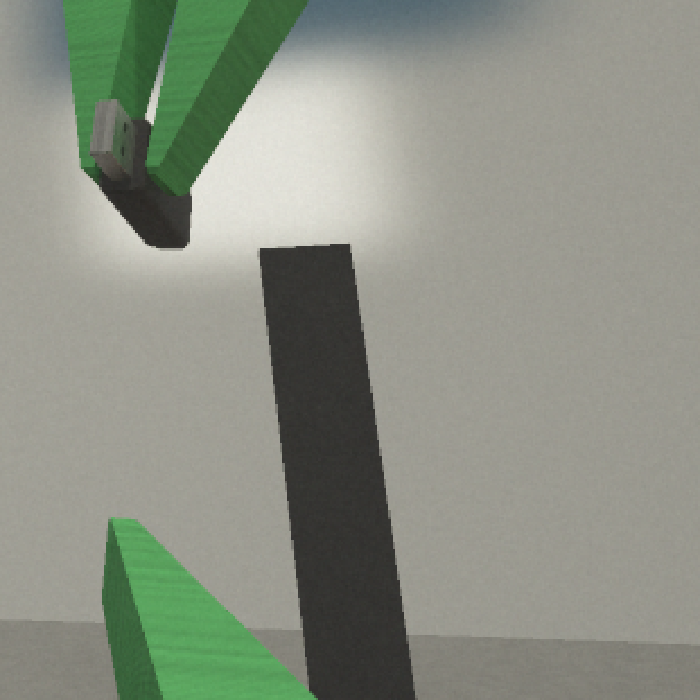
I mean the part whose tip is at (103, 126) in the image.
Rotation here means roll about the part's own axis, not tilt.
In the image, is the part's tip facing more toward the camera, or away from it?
toward
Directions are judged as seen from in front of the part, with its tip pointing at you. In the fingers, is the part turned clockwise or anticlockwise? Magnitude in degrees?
anticlockwise, 7.0 deg
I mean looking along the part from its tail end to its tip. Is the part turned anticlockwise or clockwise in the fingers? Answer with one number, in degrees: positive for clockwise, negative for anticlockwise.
+7.0
